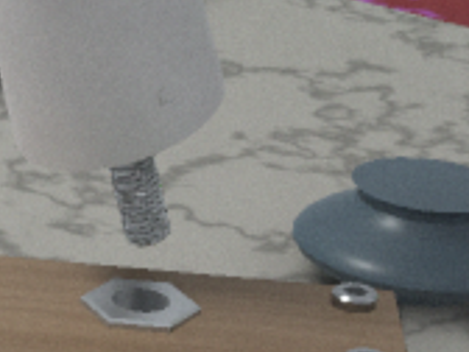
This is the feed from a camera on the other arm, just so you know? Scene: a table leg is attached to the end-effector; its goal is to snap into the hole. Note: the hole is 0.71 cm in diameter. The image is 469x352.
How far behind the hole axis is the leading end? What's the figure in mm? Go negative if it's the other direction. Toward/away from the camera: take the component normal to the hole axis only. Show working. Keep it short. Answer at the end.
Leading end at (149, 234), hole at (140, 300)
Gap along the axis ≈ 1.2 mm
Pushed straight in, it lands at (147, 242)
Its miss has a component of 57.6 px away from the viewer
Scale that way ≈ 3.15 px/mm
Offset = 57.6 / 3.15 = 18.3 mm
So: +18.3

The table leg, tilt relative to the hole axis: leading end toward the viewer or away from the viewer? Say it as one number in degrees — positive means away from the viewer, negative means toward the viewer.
+12

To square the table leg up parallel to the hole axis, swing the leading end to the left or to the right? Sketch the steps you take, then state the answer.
Leading end at (149, 234)
20 mm back along its center line: (115, 99)
If it were straight, that would be at (169, 82)
The difference has a component of 51.2 px to the left
At about 8.21 px/mm, that's 51.2 / 8.21 = 6.2 mm
Its back end leans asin(6.2 / 20) = 18° that way, so its leading end points to the right
So: left

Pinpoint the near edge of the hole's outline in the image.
(139, 311)

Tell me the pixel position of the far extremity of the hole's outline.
(142, 288)

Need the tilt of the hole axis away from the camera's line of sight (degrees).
66°

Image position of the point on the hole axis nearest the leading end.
(142, 291)
